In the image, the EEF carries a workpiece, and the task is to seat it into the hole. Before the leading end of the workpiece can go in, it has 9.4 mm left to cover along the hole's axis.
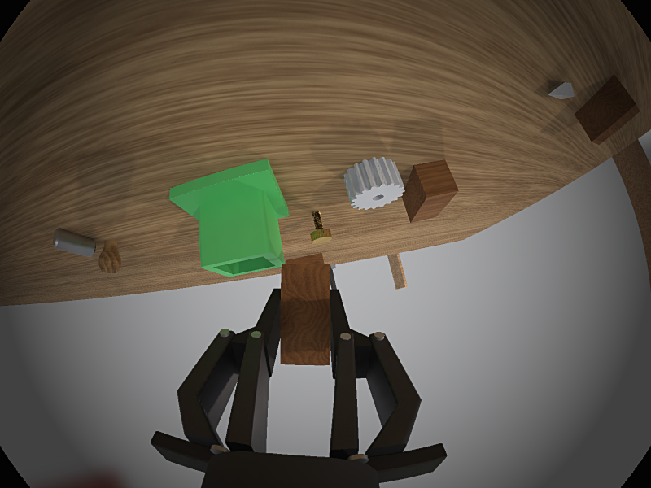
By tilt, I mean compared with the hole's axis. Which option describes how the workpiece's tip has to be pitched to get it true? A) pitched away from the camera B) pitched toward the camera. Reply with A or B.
A
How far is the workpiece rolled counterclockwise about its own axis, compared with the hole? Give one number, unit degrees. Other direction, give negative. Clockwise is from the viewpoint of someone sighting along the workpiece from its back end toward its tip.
-3
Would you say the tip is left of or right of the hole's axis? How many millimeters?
40 mm right
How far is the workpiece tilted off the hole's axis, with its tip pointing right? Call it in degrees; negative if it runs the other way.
12
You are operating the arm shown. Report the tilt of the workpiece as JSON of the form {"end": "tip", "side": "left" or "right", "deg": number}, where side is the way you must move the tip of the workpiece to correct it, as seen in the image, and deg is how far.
{"end": "tip", "side": "left", "deg": 12}
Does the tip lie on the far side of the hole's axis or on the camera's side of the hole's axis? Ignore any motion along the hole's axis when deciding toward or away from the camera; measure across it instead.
camera's side
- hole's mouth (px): x=246, y=266
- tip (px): x=306, y=267
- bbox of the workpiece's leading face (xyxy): [281, 263, 329, 271]
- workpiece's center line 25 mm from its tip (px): x=306, y=305
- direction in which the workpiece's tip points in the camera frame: [0.00, -0.97, 0.26]
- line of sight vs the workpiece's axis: 81 degrees
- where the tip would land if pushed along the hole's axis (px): x=303, y=254
